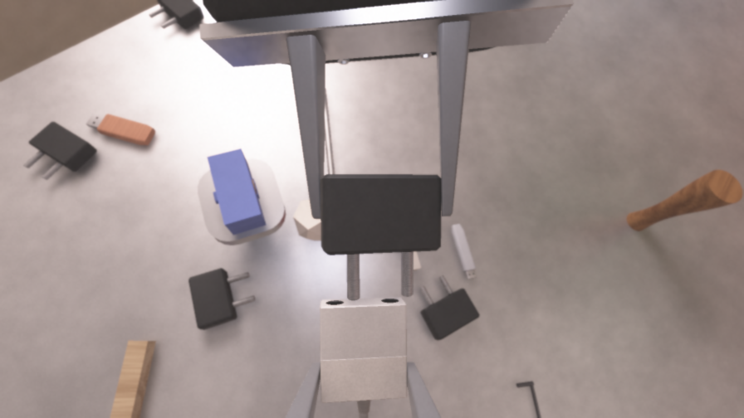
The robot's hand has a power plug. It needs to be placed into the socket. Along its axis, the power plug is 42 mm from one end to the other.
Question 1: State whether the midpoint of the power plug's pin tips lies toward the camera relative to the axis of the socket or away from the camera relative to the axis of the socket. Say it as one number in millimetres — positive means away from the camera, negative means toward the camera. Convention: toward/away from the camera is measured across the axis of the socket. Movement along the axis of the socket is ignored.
+0.2

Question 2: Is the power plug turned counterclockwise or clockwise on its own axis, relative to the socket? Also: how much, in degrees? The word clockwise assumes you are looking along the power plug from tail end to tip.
6° counterclockwise

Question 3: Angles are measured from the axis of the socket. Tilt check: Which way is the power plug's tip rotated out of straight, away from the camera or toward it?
The tip is rotated 3° away from the camera.

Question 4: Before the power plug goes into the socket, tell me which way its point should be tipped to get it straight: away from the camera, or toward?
Toward

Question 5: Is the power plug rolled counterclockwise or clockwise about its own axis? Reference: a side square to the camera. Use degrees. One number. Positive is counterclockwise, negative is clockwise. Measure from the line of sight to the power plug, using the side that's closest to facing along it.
+13

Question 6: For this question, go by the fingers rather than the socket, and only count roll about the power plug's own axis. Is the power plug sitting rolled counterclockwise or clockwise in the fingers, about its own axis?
Counterclockwise
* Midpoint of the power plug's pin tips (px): (380, 297)
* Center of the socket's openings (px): (362, 301)
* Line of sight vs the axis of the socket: 75°
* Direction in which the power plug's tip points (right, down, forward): [0.01, 1.00, 0.05]
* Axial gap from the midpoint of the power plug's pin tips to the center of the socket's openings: 1.4 mm
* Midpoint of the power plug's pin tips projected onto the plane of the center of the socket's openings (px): (380, 301)
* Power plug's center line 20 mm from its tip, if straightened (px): (380, 239)
